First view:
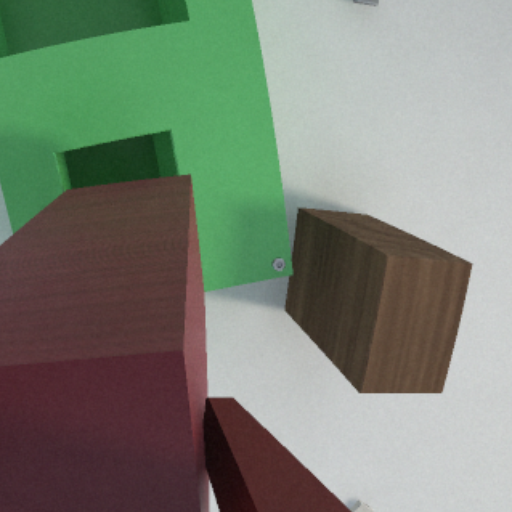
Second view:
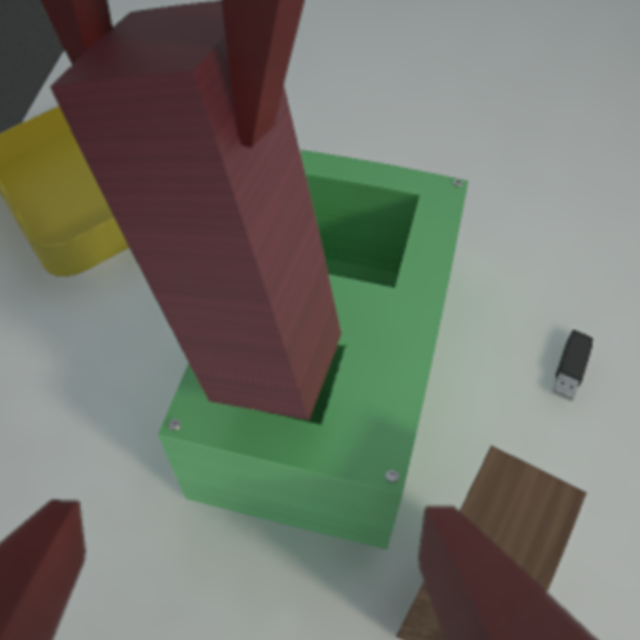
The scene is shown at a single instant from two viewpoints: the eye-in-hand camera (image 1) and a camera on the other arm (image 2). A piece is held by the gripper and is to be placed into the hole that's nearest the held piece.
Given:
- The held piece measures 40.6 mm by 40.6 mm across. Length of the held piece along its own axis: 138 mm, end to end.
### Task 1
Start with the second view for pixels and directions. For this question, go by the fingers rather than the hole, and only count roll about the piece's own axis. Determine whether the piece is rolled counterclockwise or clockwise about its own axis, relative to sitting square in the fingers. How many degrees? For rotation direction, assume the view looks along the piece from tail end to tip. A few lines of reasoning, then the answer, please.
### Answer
Across its tip, its midline runs from [228, 359] to [325, 375]
Square in the fingers, that would run from [233, 352] to [321, 383]
So it's rolled about 11° counterclockwise
Final answer: counterclockwise, 11°

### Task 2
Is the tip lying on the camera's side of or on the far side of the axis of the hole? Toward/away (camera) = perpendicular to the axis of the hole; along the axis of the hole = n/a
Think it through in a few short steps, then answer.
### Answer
Tip at [275, 367], hole at [286, 372]
Gap along the axis ≈ 21.2 mm
Pushed straight in, it lands at [278, 396]
Its miss has a component of 23.5 px towards the camera
Scale that way ≈ 2.01 px/mm
Offset = 23.5 / 2.01 = 11.7 mm
Final answer: camera's side

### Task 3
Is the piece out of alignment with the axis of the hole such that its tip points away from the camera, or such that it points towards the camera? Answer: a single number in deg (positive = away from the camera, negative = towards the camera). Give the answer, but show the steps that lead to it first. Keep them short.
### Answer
Tip at [275, 367]
50 mm back along its center line: [242, 275]
If it were straight, that would be at [268, 279]
The difference has a component of 7.3 px away from the camera
At about 2.24 px/mm, that's 7.3 / 2.24 = 3.3 mm
Its tail end leans asin(3.3 / 50) = 4° that way, so its tip points towards the camera
Final answer: -4

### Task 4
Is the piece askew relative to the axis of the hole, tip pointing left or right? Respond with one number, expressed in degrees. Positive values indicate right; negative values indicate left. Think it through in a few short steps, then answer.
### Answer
Tip at [275, 367]
50 mm back along its center line: [242, 275]
If it were straight, that would be at [268, 279]
The difference has a component of 25.2 px left
At about 3.09 px/mm, that's 25.2 / 3.09 = 8.2 mm
Its tail end leans asin(8.2 / 50) = 9° that way, so its tip points right
Final answer: 9

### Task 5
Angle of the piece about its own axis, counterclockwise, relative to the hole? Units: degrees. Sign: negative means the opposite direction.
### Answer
-3

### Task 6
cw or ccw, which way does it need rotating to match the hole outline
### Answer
ccw
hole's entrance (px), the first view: [124, 196]
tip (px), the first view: [136, 241]
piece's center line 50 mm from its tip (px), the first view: [119, 289]
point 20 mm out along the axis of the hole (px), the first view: [128, 205]
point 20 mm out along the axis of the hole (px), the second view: [284, 343]
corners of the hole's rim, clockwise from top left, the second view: [254, 325], [345, 344], [321, 424], [224, 402]
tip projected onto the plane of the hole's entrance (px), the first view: [131, 229]
